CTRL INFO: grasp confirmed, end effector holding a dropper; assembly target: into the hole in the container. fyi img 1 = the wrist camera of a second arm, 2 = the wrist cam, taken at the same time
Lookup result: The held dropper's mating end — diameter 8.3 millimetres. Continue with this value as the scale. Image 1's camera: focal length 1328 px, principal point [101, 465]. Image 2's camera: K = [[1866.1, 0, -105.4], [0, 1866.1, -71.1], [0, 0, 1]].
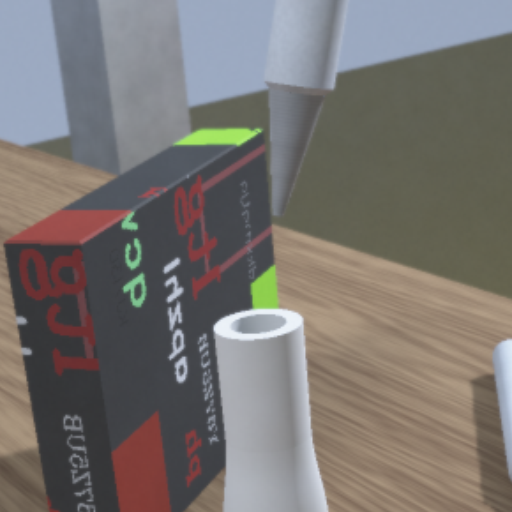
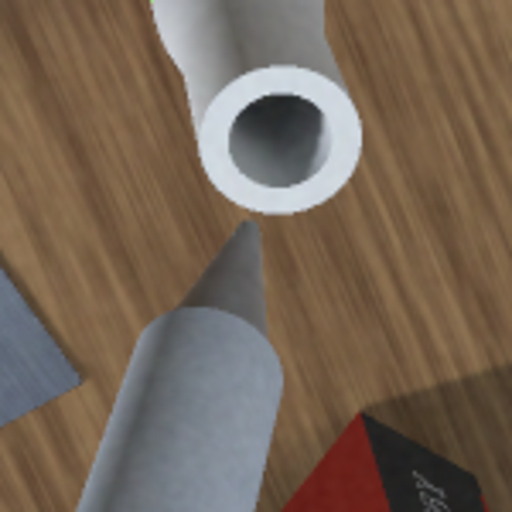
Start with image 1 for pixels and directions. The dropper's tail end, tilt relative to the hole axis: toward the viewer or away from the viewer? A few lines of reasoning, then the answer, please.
If it were straight, the dropper would be seen about 75° from end-on
It's seen about 82° from end-on
Its tail end leans 82 - 75 = 7° away from the viewer, so its tip points toward the viewer
Answer: away

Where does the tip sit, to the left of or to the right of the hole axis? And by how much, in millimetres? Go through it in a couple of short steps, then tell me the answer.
Tip at [278, 215], hole at [258, 323]
Gap along the axis ≈ 16.5 mm
Pushed straight in, it lands at [286, 319]
Its miss has a component of 28.6 px to the right
Scale that way ≈ 6.51 px/mm
Offset = 28.6 / 6.51 = 4.4 mm
Answer: 4.4 mm right

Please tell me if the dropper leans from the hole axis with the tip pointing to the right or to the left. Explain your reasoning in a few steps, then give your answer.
Tip at [278, 215]
20 mm back along its center line: [299, 77]
If it were straight, that would be at [266, 79]
The difference has a component of 33.4 px to the right
At about 7.03 px/mm, that's 33.4 / 7.03 = 4.8 mm
Its tail end leans asin(4.8 / 20) = 14° that way, so its tip points to the left
Answer: left
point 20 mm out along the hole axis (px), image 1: [246, 196]
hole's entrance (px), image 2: [280, 140]
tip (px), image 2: [249, 228]
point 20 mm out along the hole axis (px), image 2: [313, 250]
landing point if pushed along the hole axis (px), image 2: [227, 140]
